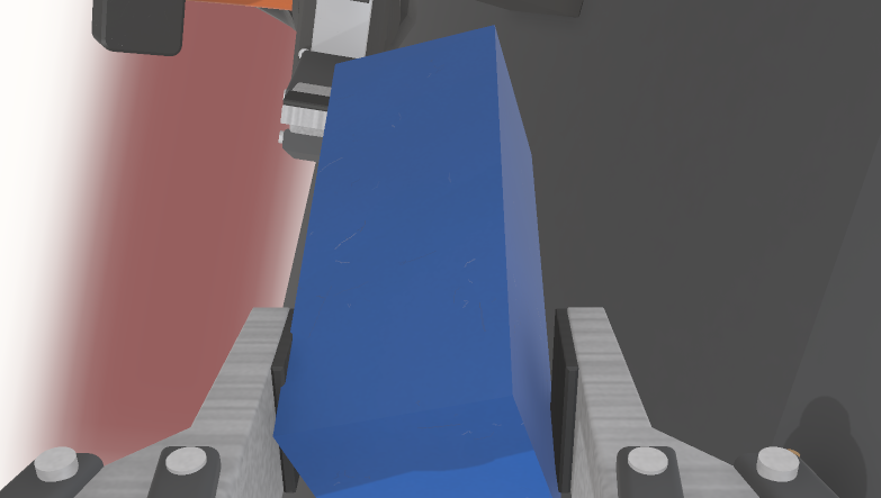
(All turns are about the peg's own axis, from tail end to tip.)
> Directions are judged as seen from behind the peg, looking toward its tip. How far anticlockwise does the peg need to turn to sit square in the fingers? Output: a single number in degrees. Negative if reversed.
-15.6
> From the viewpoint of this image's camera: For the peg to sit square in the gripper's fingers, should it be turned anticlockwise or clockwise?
clockwise
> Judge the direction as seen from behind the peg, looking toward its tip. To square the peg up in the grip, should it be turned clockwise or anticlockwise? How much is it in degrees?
15.6 degrees clockwise
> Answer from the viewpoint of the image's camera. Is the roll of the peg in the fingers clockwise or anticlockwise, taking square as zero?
anticlockwise
